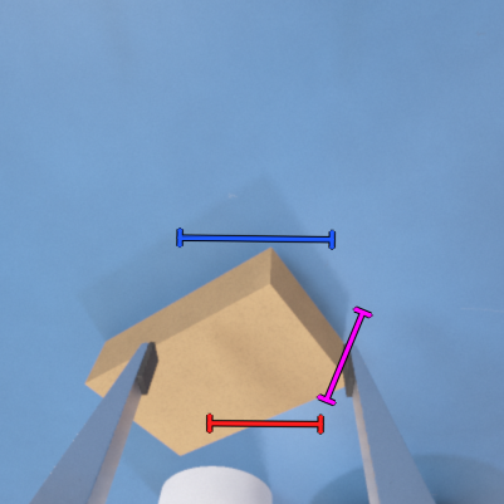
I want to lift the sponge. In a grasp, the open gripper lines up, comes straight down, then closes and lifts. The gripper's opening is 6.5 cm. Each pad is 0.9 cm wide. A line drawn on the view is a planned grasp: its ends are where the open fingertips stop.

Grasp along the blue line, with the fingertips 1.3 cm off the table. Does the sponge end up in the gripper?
No.
